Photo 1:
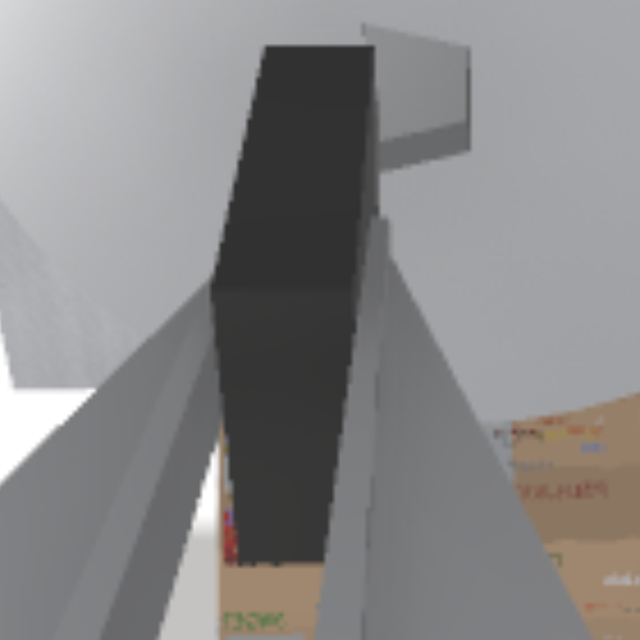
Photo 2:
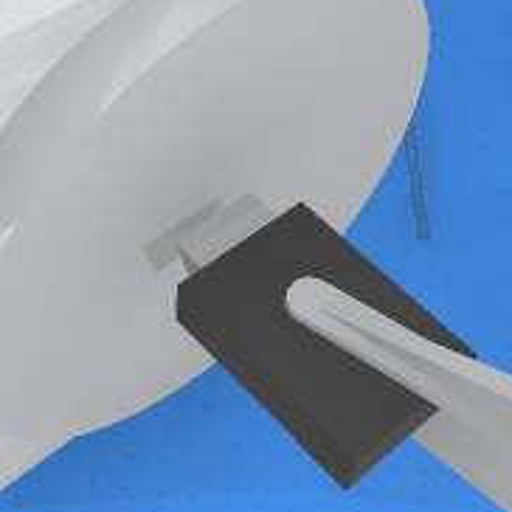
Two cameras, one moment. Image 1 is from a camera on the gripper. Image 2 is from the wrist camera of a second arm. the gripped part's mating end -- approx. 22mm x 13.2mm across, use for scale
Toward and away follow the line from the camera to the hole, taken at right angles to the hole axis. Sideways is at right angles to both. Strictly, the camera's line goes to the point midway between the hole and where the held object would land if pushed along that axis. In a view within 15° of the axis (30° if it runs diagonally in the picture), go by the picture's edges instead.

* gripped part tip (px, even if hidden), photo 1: (329,137)

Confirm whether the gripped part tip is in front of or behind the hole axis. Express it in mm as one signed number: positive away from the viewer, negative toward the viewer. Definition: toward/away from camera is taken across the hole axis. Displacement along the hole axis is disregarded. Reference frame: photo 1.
0.6

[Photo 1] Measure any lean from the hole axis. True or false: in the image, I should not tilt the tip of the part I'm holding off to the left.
False

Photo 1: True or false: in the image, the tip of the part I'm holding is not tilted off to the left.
True
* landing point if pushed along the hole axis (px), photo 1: (331,104)
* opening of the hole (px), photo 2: (182,238)

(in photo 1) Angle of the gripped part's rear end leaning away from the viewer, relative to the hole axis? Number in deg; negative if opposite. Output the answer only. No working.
0.1
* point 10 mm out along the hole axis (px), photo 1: (420,136)
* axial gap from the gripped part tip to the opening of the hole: 9.3 mm
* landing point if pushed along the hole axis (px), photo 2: (183,207)
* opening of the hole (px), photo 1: (418,101)
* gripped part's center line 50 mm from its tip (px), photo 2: (375,386)
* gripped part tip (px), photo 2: (211,233)
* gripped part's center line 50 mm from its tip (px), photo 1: (300,370)
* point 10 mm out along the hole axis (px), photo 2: (210,266)

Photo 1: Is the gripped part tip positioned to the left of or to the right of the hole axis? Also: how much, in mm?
left, 12.0 mm

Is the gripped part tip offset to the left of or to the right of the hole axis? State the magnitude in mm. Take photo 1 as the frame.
left, 12.0 mm
